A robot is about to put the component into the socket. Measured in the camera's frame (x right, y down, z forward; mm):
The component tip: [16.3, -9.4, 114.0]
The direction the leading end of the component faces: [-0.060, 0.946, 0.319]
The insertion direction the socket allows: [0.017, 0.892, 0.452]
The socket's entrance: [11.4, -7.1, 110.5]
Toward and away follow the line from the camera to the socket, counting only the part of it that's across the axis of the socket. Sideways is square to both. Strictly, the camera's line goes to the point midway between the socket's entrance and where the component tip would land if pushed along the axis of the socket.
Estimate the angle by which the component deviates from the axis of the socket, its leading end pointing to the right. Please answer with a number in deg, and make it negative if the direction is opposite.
-3.3
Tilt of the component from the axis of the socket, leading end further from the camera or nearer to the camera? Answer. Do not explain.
nearer
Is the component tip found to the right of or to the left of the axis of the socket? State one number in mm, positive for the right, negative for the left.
4.4
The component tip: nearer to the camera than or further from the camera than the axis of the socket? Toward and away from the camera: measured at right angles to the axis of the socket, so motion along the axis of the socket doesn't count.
further
